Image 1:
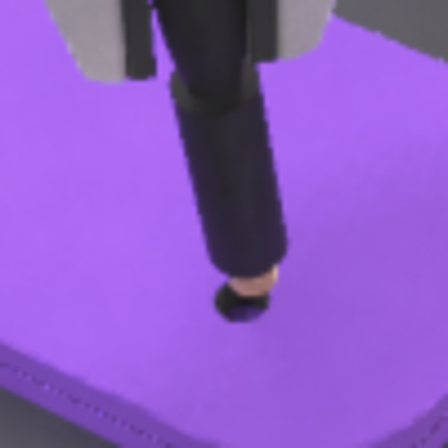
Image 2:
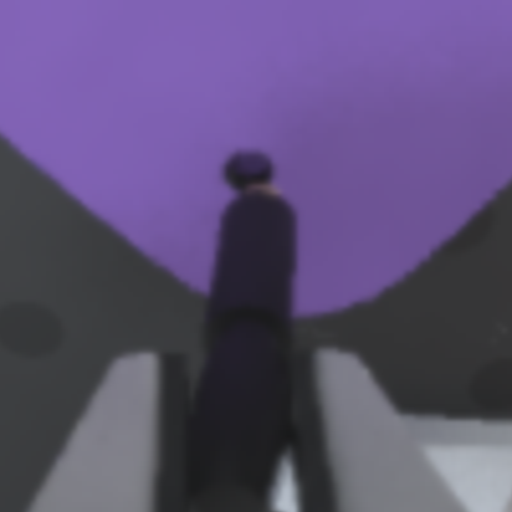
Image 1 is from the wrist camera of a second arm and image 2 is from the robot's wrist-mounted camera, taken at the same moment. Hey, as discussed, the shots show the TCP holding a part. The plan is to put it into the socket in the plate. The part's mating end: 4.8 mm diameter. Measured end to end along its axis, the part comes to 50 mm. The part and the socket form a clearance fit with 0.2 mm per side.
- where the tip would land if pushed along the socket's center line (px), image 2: (260, 182)
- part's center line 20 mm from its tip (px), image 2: (251, 298)

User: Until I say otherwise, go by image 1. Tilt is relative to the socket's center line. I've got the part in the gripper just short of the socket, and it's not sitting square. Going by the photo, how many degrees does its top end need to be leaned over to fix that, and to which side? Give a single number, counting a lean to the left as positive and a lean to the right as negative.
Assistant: -3.1°

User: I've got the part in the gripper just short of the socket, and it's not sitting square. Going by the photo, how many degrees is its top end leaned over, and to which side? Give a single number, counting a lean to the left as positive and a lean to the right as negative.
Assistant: 3.1°
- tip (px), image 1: (253, 277)
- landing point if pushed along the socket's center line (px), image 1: (257, 307)

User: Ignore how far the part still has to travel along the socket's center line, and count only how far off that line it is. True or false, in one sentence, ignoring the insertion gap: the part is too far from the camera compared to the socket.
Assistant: False, it is not too far from the camera.

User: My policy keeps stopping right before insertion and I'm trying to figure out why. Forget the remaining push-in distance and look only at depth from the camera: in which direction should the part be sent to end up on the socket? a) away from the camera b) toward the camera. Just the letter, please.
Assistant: a
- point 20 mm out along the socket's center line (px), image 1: (224, 164)
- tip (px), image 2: (260, 201)
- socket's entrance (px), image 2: (248, 172)
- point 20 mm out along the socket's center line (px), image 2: (248, 261)
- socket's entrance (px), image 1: (241, 299)

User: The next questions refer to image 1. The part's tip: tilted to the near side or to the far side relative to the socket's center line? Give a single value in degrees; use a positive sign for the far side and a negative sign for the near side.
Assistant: 0.3
